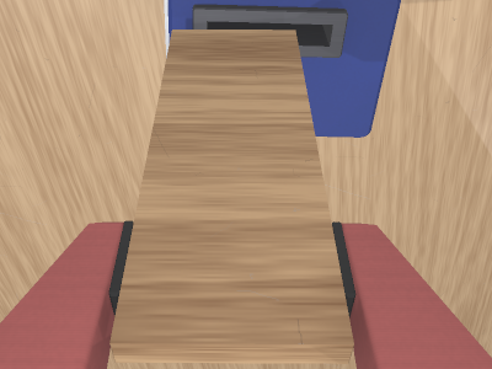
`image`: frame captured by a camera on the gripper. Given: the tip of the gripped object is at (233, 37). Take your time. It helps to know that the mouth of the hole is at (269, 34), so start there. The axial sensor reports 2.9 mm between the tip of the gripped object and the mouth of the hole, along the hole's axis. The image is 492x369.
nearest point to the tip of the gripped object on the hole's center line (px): (269, 38)
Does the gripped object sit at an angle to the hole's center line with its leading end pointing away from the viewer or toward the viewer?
toward
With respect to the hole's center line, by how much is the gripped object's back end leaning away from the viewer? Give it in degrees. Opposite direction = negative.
+3
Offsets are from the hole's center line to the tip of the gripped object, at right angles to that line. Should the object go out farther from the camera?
Yes
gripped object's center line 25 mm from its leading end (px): (233, 89)
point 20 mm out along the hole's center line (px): (274, 69)
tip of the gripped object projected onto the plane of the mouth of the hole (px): (233, 32)
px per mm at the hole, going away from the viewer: 3.0
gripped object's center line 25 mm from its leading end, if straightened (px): (234, 85)
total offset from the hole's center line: 1.04 cm
